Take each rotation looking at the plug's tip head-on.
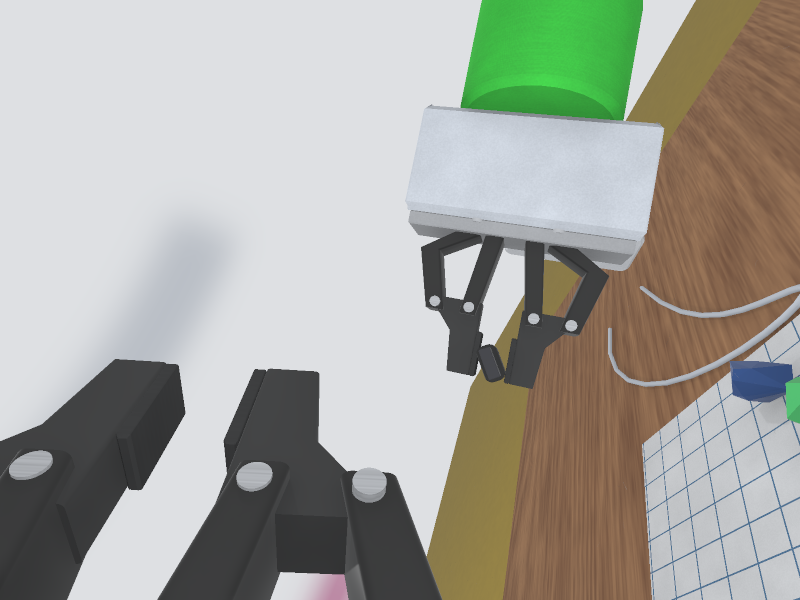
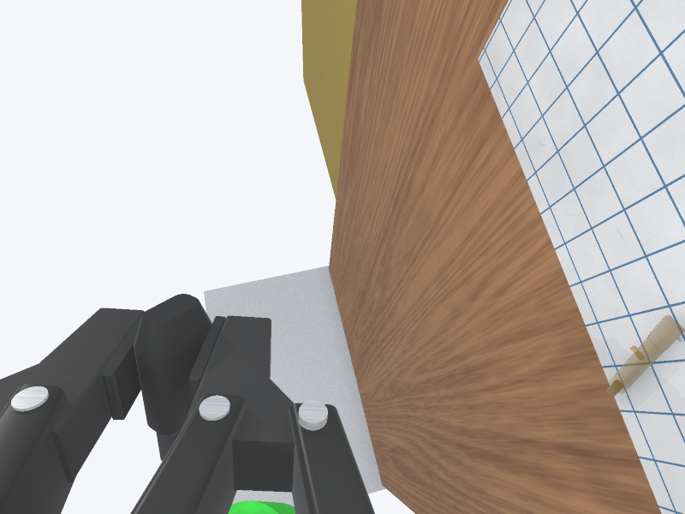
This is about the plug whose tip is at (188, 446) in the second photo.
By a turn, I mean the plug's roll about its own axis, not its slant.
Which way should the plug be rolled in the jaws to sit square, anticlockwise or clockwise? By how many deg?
clockwise, 31°

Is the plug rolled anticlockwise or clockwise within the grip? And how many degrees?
anticlockwise, 31°
